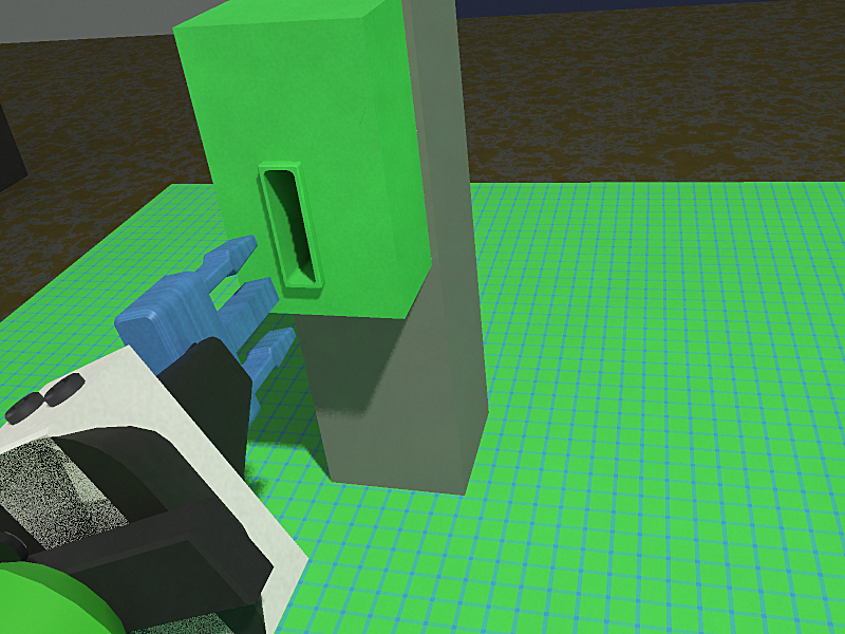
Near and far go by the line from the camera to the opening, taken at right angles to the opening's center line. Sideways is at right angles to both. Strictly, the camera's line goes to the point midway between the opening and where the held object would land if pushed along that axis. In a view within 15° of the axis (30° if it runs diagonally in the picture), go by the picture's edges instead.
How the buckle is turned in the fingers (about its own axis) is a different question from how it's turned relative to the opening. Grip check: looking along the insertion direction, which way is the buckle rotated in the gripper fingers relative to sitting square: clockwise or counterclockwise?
Clockwise
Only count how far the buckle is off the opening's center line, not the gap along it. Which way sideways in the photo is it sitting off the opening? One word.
right
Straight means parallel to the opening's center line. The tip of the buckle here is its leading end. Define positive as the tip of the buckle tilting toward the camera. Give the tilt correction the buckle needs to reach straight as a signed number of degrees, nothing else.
5
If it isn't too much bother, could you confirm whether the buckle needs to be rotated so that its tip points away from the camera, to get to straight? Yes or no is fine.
No
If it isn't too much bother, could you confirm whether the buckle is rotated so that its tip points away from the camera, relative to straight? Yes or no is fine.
Yes
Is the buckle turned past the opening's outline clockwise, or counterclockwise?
counterclockwise
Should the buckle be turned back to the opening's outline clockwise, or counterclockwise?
clockwise
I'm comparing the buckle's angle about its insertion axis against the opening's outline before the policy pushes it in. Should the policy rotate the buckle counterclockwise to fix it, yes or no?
No.
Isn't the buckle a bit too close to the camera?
No
